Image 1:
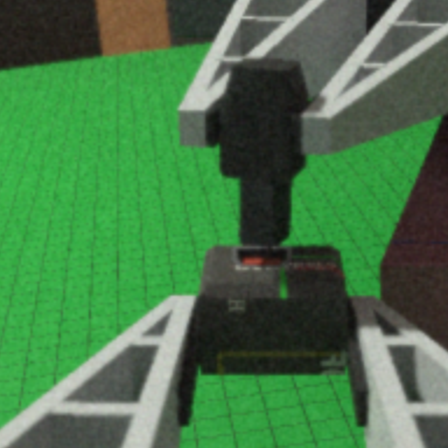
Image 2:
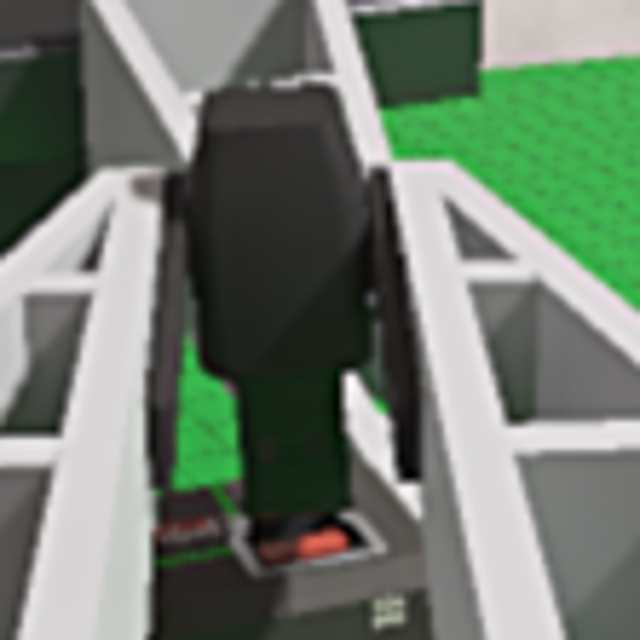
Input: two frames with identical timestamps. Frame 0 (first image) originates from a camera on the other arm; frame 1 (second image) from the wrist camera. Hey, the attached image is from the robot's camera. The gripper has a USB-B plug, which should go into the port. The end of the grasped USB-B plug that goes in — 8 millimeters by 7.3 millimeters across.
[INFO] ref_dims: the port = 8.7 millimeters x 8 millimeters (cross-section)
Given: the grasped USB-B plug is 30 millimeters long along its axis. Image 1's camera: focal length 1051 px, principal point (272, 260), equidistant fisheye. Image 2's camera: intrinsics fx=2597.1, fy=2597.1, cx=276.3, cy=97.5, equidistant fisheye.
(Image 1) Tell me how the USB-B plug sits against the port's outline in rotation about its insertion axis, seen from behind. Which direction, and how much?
Clockwise, 17 degrees

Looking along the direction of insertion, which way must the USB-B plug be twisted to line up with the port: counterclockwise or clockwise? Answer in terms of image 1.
counterclockwise

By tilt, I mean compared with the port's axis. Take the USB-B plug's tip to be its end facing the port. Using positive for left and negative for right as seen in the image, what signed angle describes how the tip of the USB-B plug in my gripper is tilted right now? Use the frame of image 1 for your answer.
2°
